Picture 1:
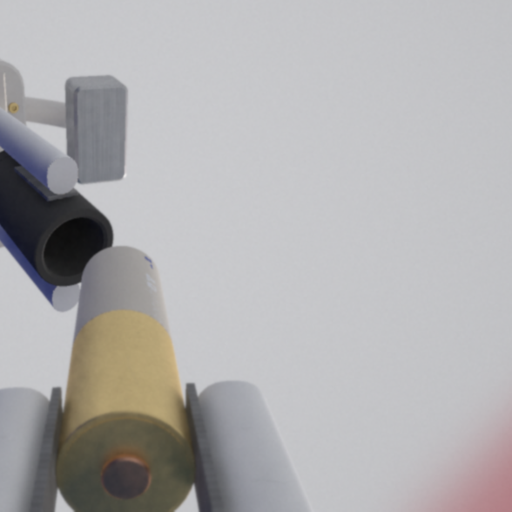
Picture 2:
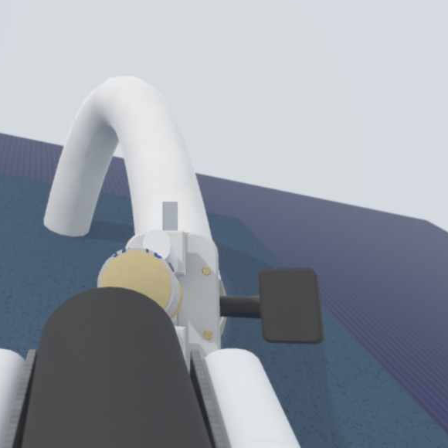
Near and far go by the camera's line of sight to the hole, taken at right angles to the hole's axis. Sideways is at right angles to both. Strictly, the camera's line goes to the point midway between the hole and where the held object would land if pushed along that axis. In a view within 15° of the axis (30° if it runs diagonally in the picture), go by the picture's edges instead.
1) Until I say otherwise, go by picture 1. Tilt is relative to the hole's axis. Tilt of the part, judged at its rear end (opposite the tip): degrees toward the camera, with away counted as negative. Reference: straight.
28°
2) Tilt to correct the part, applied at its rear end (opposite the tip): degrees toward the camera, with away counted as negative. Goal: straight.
-28°
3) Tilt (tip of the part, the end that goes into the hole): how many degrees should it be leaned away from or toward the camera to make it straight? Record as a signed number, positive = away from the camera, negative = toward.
-28°
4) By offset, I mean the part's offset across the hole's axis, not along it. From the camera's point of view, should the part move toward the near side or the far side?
Toward the far side.
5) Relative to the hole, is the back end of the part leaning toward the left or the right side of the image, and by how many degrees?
Toward the left side, 16 degrees
